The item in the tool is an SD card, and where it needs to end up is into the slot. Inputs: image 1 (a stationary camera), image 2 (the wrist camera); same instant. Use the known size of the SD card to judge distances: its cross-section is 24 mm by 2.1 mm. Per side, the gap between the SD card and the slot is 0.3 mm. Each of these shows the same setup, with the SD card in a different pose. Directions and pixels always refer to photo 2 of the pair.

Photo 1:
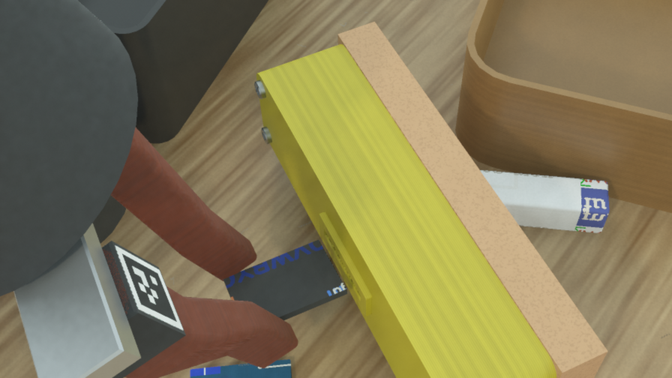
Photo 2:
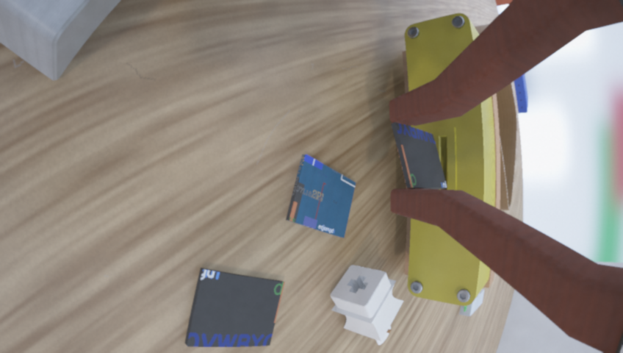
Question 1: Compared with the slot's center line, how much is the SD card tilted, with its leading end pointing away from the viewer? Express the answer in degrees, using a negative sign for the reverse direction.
-4
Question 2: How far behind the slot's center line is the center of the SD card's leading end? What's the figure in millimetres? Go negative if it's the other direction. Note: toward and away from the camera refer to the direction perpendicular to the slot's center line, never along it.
1.8
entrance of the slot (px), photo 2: [443, 165]
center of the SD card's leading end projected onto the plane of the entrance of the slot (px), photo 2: [439, 161]

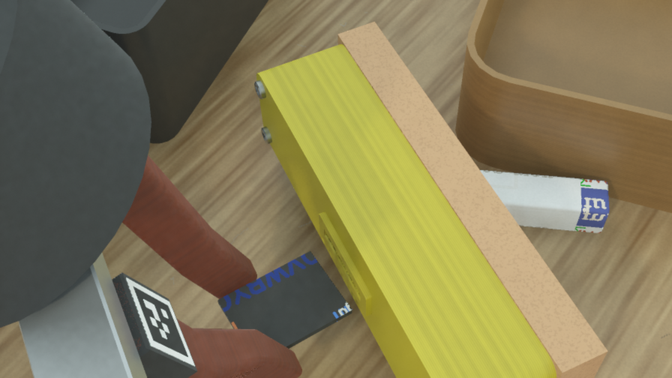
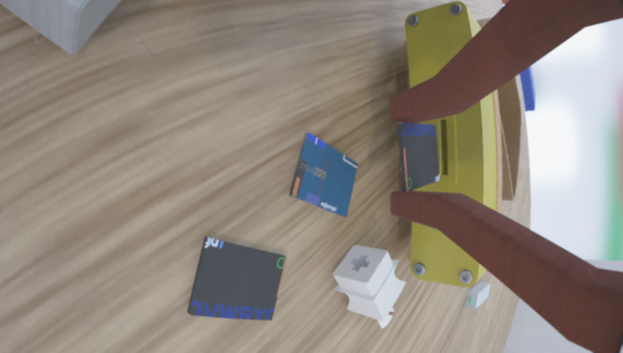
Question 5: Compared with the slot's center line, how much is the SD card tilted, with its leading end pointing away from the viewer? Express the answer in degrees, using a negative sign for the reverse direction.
2
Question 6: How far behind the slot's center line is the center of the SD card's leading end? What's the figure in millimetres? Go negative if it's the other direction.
1.2
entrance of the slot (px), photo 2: [443, 146]
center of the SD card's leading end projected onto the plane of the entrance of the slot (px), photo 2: [439, 153]
